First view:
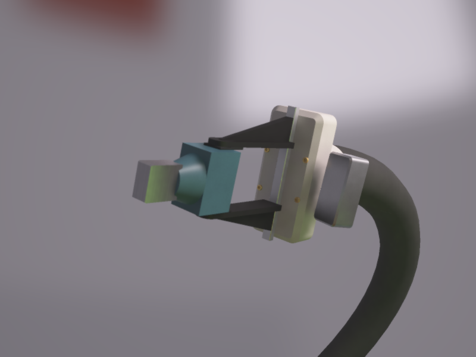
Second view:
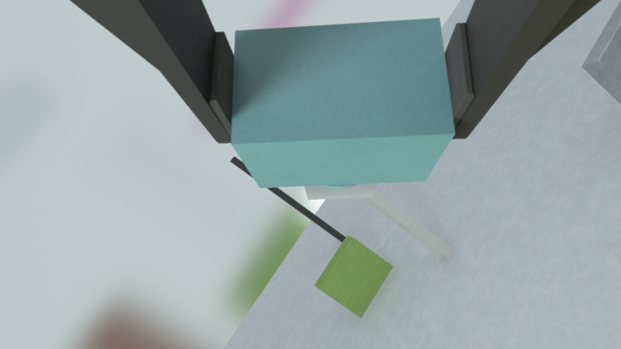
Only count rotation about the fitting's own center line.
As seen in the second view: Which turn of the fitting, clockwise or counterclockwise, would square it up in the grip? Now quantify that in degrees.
Clockwise, 2 deg

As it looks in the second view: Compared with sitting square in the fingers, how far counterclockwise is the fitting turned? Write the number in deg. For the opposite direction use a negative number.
2

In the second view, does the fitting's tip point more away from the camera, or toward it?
Away

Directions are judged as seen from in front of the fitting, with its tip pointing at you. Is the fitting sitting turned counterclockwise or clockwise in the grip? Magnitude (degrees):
Clockwise, 2 deg
